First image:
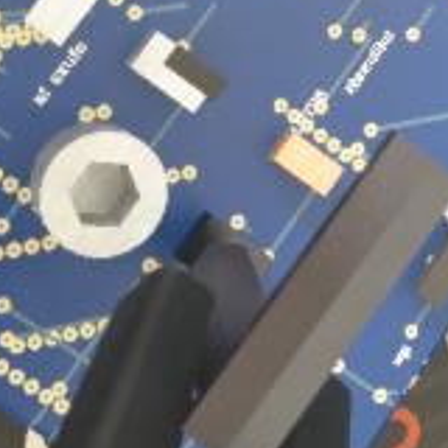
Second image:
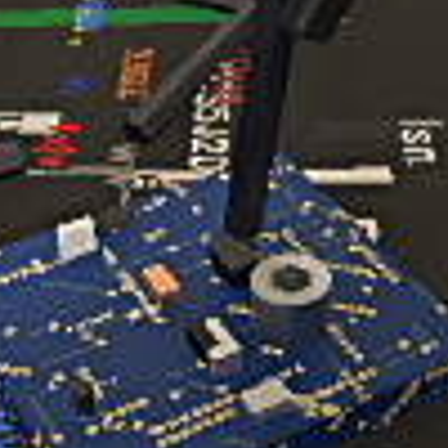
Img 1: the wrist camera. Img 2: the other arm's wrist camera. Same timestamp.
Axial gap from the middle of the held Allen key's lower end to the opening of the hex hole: 0.8 mm
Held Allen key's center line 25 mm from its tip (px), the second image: (257, 131)
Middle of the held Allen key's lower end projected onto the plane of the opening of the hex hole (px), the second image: (242, 230)
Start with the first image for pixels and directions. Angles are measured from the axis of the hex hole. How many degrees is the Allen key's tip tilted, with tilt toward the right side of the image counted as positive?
11°
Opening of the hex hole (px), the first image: (104, 194)
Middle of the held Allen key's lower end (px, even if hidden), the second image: (242, 227)
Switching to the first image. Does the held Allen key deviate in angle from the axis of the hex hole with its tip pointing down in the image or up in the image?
Down
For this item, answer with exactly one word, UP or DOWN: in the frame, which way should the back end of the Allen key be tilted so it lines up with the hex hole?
DOWN
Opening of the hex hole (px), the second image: (290, 278)
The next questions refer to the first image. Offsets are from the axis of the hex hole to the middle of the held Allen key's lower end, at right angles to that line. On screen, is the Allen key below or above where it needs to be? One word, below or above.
below
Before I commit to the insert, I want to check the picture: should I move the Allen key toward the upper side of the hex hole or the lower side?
Move it toward the upper side in the picture.
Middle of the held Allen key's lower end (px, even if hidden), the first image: (223, 272)
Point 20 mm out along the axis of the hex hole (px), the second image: (289, 193)
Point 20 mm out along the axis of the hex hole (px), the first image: (131, 221)
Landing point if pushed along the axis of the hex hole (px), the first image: (222, 271)
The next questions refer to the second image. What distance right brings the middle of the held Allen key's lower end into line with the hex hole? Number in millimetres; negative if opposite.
+9.0
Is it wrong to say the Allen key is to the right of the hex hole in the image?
Yes
